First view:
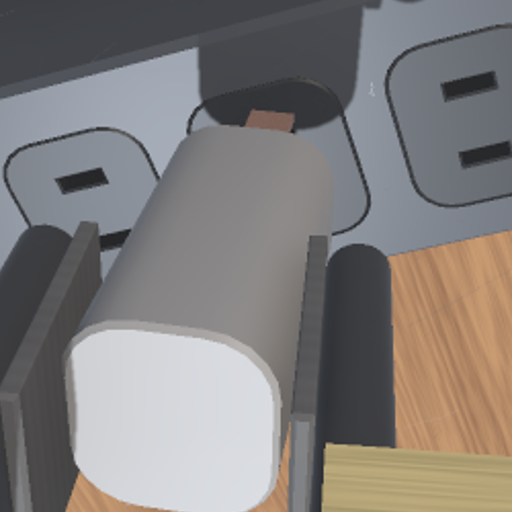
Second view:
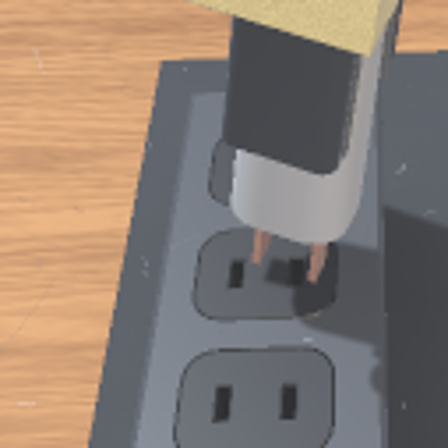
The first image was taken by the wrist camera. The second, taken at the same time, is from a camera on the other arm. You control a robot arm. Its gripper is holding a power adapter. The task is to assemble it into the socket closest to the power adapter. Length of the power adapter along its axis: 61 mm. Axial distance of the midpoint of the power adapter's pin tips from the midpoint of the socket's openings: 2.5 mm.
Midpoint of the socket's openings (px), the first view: [280, 168]
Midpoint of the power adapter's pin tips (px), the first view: [272, 152]
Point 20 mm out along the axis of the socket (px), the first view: [275, 249]
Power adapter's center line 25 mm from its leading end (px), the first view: [239, 240]
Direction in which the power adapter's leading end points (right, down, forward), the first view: [0.16, -0.47, 0.87]
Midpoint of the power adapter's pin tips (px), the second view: [288, 263]
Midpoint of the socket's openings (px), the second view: [266, 272]
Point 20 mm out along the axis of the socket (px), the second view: [261, 202]
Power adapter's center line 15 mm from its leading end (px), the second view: [295, 206]
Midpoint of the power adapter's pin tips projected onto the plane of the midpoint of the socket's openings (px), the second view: [288, 272]
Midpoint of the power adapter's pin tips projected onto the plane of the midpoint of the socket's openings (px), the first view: [272, 143]

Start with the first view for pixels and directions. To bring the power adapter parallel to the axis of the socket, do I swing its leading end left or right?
Left

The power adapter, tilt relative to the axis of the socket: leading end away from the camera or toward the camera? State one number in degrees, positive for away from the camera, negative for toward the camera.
6

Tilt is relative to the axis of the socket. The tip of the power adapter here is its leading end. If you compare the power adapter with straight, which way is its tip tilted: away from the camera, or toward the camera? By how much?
Away from the camera, 6 degrees

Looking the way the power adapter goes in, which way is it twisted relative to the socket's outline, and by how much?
Clockwise, 18°

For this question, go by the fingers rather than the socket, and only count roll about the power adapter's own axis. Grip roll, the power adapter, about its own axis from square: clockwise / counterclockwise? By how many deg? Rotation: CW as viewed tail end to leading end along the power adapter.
0°

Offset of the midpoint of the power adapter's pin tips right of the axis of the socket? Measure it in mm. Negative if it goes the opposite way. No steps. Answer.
-1

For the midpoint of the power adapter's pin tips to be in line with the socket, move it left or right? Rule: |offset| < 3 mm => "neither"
neither

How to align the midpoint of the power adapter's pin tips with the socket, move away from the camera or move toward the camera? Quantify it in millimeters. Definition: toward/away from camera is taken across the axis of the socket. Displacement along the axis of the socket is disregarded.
5 mm away
